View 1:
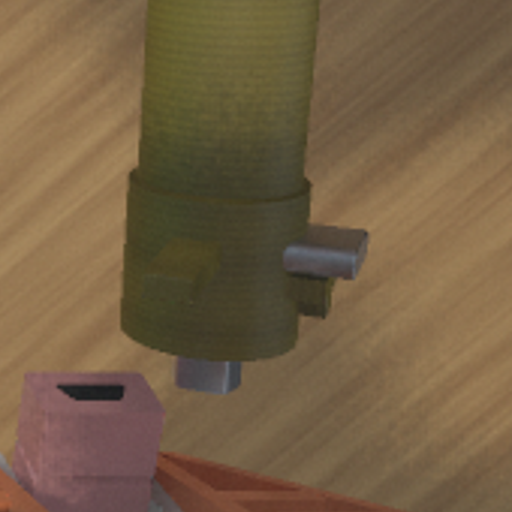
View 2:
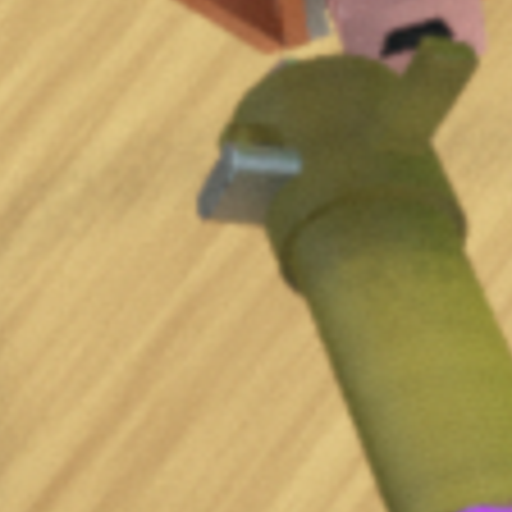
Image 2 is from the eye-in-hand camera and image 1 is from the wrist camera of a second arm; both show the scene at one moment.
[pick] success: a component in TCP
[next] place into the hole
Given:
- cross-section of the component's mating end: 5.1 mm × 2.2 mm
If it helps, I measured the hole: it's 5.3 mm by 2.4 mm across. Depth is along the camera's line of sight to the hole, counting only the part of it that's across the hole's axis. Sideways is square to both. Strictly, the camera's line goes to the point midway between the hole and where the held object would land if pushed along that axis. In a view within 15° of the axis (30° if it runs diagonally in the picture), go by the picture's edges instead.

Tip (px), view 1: (202, 386)
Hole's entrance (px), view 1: (93, 392)
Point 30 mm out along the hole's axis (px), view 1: (151, 15)
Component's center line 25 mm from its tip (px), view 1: (226, 67)
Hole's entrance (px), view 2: (416, 36)
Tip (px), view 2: (299, 70)
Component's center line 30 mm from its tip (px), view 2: (442, 411)
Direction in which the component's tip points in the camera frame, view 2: [-0.15, -0.71, 0.69]
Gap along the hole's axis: 0.7 mm
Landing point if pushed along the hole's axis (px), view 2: (297, 63)
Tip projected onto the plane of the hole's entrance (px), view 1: (201, 394)
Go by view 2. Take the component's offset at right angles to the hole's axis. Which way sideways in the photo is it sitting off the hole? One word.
left
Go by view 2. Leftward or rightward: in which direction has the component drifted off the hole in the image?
Leftward
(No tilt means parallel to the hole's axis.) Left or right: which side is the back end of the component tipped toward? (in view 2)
Right
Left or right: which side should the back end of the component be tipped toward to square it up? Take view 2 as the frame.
Left
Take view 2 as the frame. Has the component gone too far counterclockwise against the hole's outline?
No
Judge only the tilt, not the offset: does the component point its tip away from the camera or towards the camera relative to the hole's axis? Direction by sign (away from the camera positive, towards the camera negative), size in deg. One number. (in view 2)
-6.0
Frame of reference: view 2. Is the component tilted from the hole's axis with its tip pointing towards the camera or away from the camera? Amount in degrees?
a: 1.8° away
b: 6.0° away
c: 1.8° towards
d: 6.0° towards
d
